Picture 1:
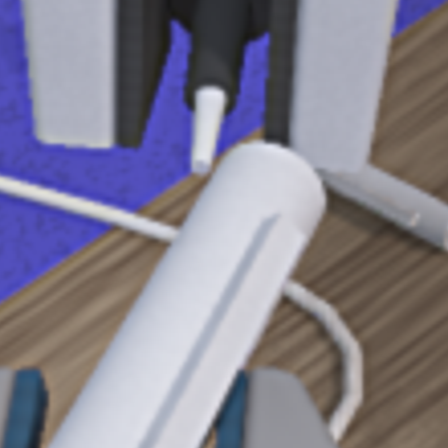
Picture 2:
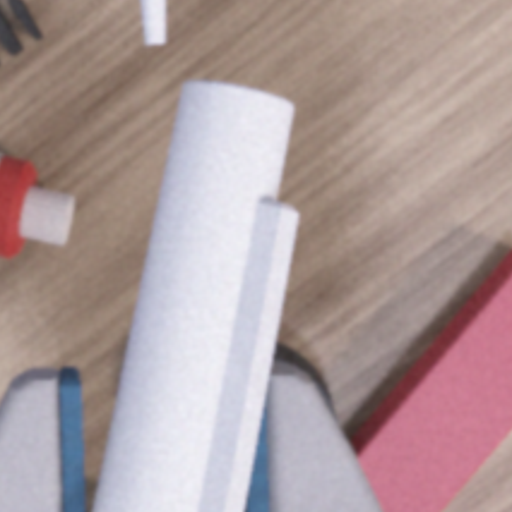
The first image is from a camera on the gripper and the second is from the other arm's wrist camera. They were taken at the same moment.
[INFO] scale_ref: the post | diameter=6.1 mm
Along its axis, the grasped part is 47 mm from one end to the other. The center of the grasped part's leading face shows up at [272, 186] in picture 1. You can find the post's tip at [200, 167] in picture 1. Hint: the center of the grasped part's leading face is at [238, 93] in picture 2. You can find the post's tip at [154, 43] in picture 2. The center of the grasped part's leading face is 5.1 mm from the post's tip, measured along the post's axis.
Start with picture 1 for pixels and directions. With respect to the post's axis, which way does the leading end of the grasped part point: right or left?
right
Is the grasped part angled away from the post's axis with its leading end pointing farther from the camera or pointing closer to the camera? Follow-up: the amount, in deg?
farther, 4 degrees
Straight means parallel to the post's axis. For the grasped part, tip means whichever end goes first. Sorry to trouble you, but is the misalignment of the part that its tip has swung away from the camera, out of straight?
Yes
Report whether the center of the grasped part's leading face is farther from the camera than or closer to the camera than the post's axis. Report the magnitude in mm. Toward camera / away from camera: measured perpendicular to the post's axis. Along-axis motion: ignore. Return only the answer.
closer, 3.8 mm
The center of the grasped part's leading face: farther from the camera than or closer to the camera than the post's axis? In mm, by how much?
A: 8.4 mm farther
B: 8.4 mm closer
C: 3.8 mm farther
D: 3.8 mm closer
D
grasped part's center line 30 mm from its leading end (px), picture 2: [173, 415]
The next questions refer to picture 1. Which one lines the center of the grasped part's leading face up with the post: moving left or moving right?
left
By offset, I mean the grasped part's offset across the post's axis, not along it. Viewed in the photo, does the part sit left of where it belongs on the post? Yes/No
No
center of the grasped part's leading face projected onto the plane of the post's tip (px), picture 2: [235, 40]
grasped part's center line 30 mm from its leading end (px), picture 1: [143, 420]
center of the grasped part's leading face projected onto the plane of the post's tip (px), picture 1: [276, 148]
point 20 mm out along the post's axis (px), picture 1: [177, 330]
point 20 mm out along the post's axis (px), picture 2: [164, 248]
